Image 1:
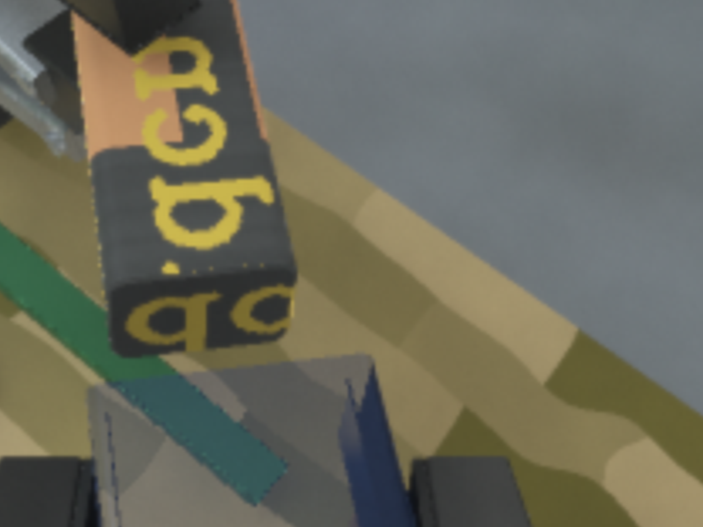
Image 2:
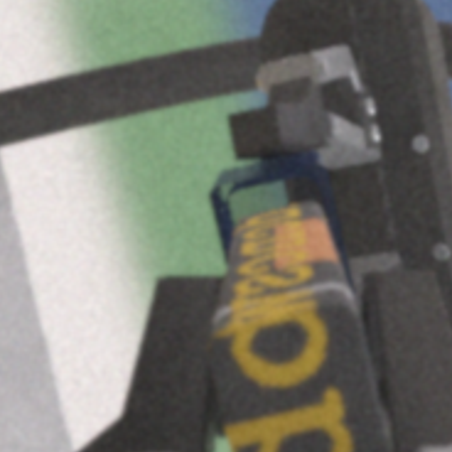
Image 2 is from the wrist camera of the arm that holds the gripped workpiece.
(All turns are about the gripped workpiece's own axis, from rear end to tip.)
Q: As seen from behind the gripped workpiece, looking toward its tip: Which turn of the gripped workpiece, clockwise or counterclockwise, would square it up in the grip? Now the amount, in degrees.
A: Clockwise, 11.9°
